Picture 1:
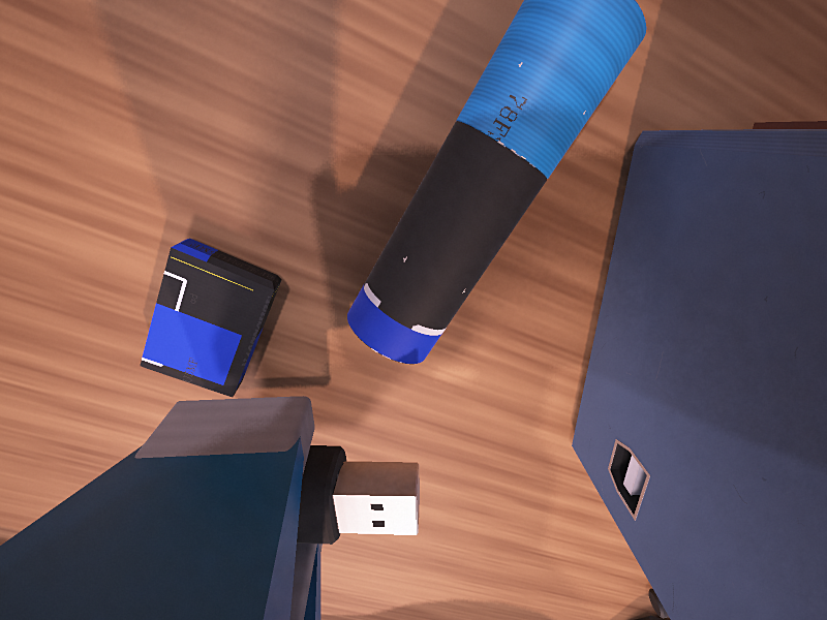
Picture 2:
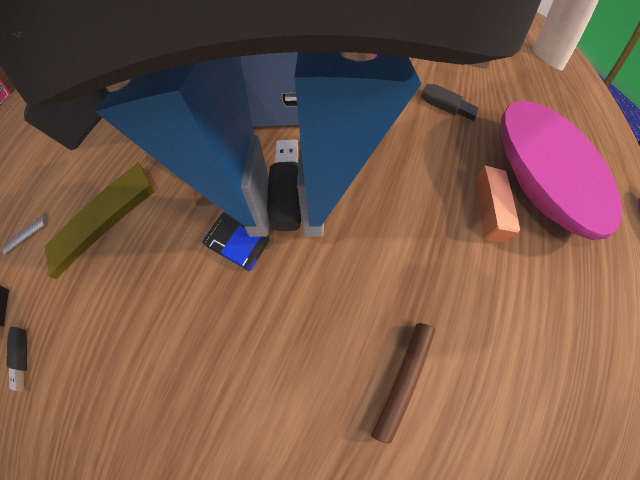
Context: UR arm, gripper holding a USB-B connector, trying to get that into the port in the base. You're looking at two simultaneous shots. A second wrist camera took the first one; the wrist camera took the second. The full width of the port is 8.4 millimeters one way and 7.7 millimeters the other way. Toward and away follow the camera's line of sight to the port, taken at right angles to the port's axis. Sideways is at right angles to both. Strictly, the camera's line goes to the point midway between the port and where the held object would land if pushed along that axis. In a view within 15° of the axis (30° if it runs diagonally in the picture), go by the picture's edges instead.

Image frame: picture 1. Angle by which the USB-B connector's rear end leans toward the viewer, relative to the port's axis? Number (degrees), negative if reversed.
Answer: -5
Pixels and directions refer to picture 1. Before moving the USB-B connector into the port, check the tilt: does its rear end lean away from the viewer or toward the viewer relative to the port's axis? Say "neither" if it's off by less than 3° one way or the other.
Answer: Away
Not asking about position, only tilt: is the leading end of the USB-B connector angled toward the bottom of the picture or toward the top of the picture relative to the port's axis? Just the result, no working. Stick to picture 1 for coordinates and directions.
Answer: Down
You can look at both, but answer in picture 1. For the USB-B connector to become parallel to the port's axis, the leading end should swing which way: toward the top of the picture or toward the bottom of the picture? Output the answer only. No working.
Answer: Up
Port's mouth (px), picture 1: (626, 475)
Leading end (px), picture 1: (418, 494)
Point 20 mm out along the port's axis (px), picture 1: (499, 481)
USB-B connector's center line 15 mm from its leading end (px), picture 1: (321, 492)
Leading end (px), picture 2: (287, 145)
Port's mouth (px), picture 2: (291, 99)
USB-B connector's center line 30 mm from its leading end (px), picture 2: (285, 212)
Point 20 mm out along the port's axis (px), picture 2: (288, 126)
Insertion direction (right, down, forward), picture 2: [0.00, -0.91, 0.42]
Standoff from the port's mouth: 32.7 mm
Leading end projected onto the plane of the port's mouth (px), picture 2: (292, 98)
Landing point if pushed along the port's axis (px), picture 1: (629, 484)
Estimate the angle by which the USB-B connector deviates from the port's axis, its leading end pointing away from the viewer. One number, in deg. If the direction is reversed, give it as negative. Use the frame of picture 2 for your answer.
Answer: -6
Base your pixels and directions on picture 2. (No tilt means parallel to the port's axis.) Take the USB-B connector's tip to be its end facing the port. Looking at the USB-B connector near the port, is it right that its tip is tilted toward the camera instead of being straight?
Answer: Yes
